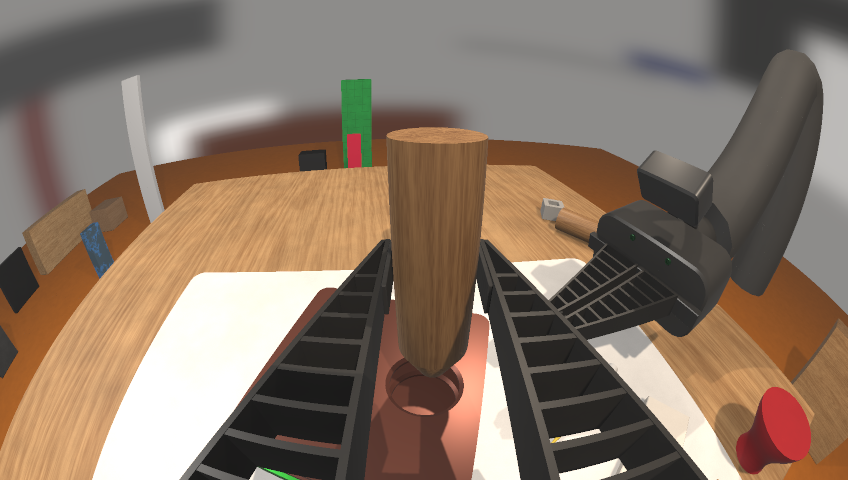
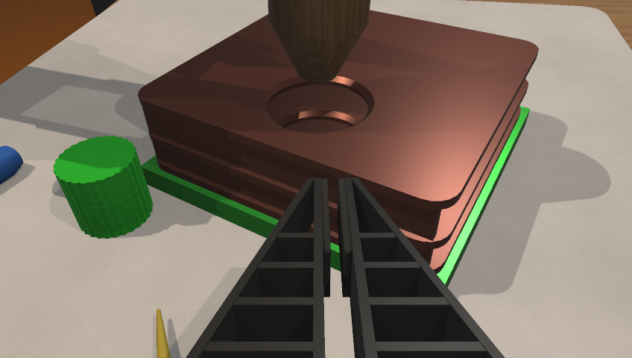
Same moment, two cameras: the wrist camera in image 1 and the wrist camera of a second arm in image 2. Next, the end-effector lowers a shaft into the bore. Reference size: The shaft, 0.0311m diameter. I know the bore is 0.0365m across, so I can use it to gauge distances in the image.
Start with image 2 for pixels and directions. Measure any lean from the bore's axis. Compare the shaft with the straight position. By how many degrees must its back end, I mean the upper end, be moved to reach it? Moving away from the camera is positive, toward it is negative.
-2°

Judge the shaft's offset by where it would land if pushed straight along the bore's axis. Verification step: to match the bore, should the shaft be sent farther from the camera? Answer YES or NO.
YES

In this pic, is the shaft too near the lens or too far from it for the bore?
Too near

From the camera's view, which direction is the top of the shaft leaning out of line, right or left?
Right

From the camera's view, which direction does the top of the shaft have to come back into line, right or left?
Left
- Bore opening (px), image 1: [424, 383]
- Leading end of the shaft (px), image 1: [432, 367]
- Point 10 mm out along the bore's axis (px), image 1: [425, 372]
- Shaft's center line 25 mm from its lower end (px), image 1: [433, 332]
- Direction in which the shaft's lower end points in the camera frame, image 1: [0.00, 0.88, 0.48]
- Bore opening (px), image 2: [317, 101]
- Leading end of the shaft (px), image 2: [317, 73]
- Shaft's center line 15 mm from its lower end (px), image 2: [318, 29]
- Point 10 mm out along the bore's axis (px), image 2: [317, 75]
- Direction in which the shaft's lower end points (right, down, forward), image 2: [-0.02, 0.78, 0.62]
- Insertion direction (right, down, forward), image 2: [0.02, 0.77, 0.64]
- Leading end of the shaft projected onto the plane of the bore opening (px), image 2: [318, 106]
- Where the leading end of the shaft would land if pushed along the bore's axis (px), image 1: [431, 381]

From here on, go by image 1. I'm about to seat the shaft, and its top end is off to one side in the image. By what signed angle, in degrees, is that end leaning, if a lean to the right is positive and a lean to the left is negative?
-2°

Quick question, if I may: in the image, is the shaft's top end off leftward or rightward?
It is off 2° leftward.

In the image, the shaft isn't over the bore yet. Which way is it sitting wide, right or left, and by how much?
Right, 3.1 mm

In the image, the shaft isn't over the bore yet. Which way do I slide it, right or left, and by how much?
Left, 3.1 mm

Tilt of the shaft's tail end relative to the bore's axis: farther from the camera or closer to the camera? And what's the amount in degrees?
1 deg farther
